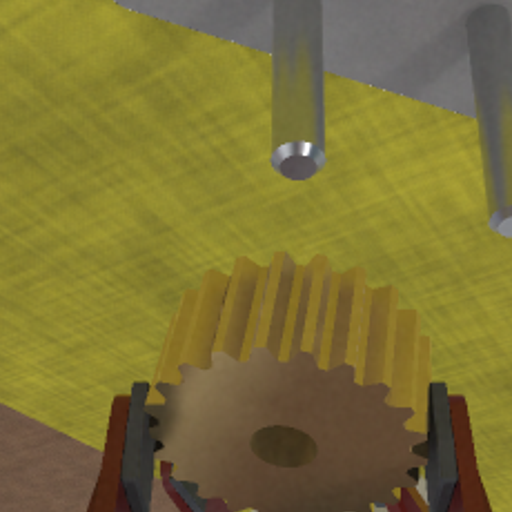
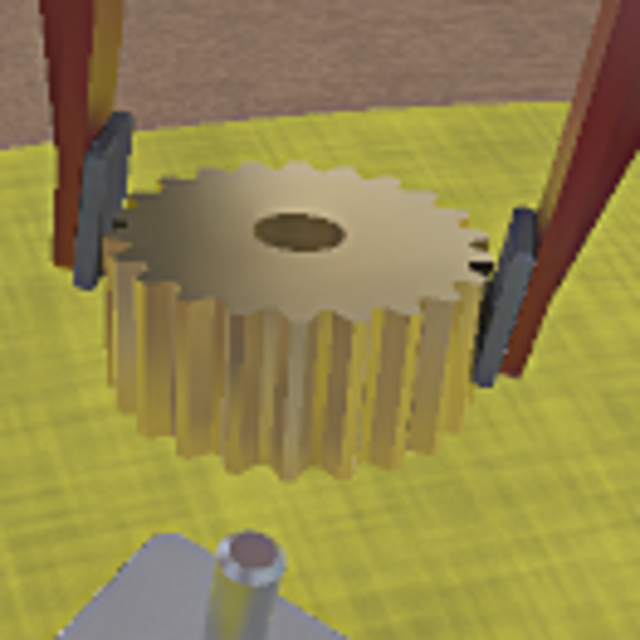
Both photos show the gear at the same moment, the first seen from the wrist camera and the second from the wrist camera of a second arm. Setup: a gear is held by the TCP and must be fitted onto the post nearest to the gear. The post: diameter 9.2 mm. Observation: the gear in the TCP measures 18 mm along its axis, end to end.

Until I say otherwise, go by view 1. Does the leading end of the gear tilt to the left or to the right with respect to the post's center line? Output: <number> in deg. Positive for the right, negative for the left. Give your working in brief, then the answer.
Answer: Leading end at (299, 353)
10 mm back along its center line: (291, 404)
If it were straight, that would be at (300, 413)
The difference has a component of 8.9 px to the left
At about 6.88 px/mm, that's 8.9 / 6.88 = 1.3 mm
Its rear end leans asin(1.3 / 10) = 7° that way, so its leading end points to the right
Final answer: 7
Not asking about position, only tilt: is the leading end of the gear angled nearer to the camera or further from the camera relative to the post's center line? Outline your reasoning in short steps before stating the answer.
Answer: If it were straight, the gear would be seen about 61° from end-on
It's seen about 47° from end-on
Its rear end leans 61 - 47 = 14° nearer to the camera, so its leading end points further from the camera
Final answer: further
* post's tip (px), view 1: (298, 167)
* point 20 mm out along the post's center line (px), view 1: (298, 268)
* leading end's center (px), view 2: (290, 378)
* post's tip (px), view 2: (253, 550)
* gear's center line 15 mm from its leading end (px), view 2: (297, 256)
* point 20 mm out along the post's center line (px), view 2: (274, 451)
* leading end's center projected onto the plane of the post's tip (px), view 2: (251, 560)
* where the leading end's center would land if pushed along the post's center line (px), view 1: (298, 174)
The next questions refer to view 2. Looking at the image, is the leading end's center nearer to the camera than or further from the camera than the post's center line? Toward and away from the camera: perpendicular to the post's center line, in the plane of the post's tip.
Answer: nearer
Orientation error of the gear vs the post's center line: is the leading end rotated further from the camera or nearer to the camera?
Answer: nearer
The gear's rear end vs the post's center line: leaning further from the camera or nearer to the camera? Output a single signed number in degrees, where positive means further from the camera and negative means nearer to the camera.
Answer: 14
